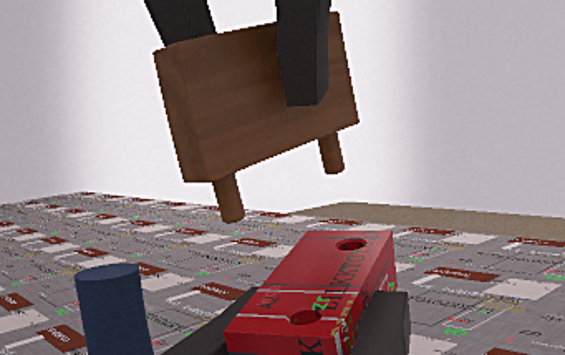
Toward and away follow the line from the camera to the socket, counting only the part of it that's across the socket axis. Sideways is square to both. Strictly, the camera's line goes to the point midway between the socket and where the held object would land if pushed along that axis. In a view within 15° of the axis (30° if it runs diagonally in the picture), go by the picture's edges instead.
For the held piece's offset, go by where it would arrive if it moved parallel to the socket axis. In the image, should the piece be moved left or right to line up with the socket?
Right

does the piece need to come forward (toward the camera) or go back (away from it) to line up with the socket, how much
forward, 28.1 mm

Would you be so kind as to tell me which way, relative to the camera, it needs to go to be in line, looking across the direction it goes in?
Toward the camera

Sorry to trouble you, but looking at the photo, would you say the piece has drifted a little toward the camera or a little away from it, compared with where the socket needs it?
away

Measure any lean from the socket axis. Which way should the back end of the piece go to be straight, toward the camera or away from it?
Toward the camera, by 4°.

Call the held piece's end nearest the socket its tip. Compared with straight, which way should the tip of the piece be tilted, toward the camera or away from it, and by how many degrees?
Away from the camera, 4°

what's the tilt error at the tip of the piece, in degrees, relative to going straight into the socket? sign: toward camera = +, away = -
+4°

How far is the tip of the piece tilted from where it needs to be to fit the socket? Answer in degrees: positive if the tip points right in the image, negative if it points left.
+7°

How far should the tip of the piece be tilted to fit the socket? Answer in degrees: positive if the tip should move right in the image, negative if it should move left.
-7°
